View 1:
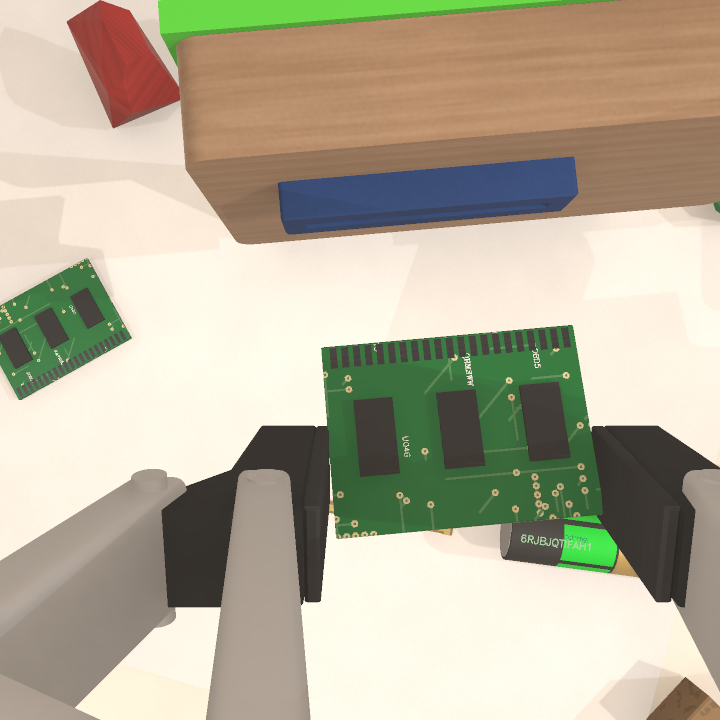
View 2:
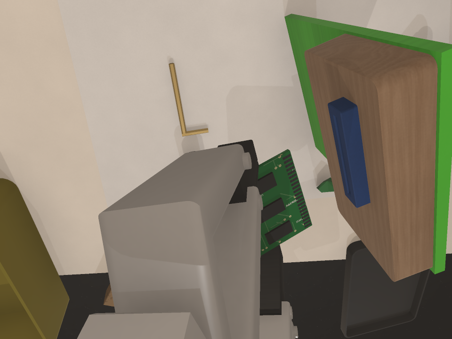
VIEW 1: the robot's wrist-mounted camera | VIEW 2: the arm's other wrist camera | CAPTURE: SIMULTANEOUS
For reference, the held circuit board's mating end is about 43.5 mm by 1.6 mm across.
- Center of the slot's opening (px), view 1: (427, 215)
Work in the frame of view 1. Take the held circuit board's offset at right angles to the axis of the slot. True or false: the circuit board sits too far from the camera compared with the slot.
False
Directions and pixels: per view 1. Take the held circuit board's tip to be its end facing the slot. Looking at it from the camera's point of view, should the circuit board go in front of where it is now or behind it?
behind
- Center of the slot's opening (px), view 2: (342, 159)
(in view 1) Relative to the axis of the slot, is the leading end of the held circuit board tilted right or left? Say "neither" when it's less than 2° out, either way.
neither
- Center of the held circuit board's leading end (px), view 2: (301, 190)
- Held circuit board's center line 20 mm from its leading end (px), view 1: (460, 451)
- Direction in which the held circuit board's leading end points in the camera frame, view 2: [0.87, -0.47, 0.12]
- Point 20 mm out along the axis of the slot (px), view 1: (437, 322)
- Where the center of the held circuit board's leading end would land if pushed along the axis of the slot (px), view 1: (433, 203)
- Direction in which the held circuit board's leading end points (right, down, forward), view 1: [-0.09, -0.96, 0.26]
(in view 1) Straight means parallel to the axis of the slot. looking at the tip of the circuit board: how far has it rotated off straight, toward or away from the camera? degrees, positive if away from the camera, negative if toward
+11°
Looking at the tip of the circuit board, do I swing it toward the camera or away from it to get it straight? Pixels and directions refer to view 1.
Toward
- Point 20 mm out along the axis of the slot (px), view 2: (301, 176)
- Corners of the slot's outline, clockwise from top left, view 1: (308, 224), (547, 203), (544, 207), (309, 227)
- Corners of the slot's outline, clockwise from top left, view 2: (333, 116), (336, 118), (350, 196), (348, 193)
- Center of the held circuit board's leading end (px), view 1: (446, 337)
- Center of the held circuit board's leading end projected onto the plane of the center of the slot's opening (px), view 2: (352, 169)
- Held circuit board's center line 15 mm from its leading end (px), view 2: (271, 207)
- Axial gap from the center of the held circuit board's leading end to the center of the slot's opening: 23.5 mm
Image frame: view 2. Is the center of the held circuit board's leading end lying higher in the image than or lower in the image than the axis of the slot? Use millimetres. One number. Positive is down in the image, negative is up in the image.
5.5
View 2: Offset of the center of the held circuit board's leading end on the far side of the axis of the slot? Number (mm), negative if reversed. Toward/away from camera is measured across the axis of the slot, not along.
-6.0
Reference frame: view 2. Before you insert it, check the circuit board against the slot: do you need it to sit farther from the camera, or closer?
Farther
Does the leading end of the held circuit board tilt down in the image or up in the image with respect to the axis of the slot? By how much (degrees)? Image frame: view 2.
Up, 7°
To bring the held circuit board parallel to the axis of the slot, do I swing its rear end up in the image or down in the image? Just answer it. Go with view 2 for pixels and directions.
Up
